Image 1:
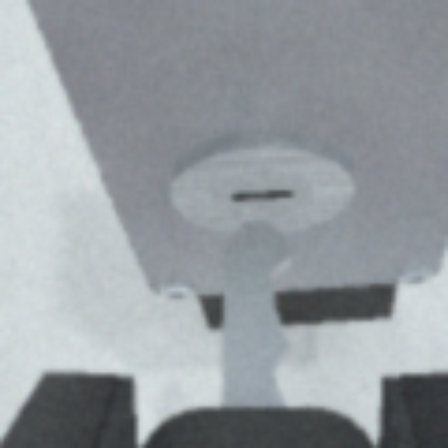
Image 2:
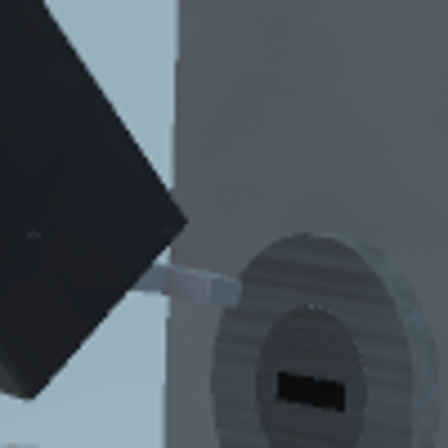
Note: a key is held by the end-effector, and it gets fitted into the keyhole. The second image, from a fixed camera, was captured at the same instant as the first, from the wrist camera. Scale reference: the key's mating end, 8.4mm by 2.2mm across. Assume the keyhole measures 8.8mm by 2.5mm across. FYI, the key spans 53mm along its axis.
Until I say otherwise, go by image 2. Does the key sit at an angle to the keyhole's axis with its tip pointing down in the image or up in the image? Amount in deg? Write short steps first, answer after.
Tip at (230, 290)
10 mm back along its center line: (137, 276)
If it were straight, that would be at (137, 295)
The difference has a component of 19.1 px up in the image
At about 12.35 px/mm, that's 19.1 / 12.35 = 1.5 mm
Its back end leans asin(1.5 / 10) = 9° that way, so its tip points down in the image
Final answer: 9 degrees down
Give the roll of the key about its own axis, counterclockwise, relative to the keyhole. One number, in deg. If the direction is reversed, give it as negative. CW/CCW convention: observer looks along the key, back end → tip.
-3
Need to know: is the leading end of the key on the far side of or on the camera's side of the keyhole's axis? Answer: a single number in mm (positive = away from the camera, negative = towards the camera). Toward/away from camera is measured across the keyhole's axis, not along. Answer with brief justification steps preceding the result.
Image 2: tip at (230, 290), keyhole at (310, 391)
Image 1: tip at (258, 224), keyhole at (262, 195)
Let g be the gap along the axis, d the offset away from image 2's camera, and s the offset downward in image 2
s ≈ -8.8 mm
In image 2 it looks 6.1 mm out along the axis: 0.76 g + 0.65 d + 0.01 s = 6.1
In image 1 it looks -0.7 mm across the axis (right is positive): -0.98 d + 0.19 s = -0.7
Solving: g = 9.0 mm, d = -1.0 mm
Final answer: -1.0
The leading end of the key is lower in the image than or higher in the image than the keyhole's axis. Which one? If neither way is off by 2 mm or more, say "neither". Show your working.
Tip at (230, 290), keyhole at (310, 391)
Gap along the axis ≈ 9.0 mm
Pushed straight in, it lands at (312, 286)
Its miss has a component of 104.8 px up in the image
Scale that way ≈ 11.96 px/mm
Offset = 104.8 / 11.96 = 8.8 mm
Final answer: higher
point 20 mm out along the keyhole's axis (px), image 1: (268, 326)
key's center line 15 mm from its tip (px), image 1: (258, 325)
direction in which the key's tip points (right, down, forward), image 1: [0.00, -0.74, 0.67]
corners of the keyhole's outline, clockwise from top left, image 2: (278, 370), (345, 383), (344, 412), (276, 399)
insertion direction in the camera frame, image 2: [0.76, -0.15, 0.63]
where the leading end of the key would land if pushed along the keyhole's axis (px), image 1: (255, 165)
